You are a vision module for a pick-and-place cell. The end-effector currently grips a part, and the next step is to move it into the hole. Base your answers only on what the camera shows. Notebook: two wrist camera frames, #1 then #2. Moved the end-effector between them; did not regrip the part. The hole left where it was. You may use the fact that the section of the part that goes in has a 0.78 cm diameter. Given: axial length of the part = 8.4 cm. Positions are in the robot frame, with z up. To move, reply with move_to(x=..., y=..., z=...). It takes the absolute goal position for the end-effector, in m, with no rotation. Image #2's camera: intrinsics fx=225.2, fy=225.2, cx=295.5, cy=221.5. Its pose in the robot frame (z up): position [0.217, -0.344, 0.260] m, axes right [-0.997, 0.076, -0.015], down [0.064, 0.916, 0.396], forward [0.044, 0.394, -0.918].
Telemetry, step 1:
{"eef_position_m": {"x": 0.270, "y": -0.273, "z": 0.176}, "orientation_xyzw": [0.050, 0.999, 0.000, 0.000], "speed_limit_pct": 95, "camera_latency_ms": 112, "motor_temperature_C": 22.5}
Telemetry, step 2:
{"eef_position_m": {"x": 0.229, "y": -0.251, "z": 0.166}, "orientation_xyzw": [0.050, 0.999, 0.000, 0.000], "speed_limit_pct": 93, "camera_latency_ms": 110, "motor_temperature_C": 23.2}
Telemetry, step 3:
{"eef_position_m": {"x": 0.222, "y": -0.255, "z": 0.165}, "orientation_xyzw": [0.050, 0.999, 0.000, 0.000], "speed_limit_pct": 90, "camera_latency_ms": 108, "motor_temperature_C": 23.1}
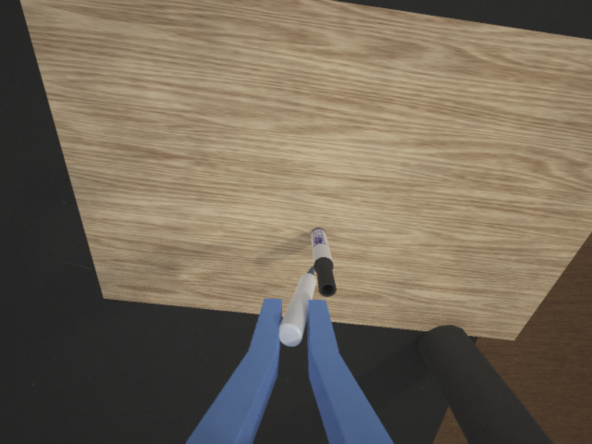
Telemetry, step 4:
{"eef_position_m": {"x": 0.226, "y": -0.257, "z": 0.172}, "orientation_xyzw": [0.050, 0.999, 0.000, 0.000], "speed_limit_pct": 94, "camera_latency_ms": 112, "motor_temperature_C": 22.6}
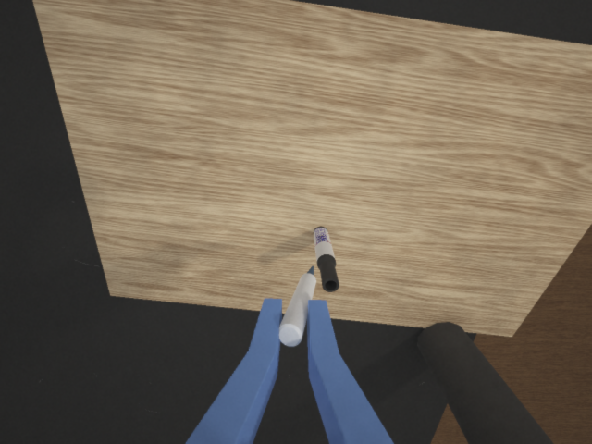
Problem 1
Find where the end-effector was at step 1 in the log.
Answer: {"x": 0.270, "y": -0.273, "z": 0.176}
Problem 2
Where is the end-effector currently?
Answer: {"x": 0.226, "y": -0.257, "z": 0.172}
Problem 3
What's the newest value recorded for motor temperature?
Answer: 22.6 C
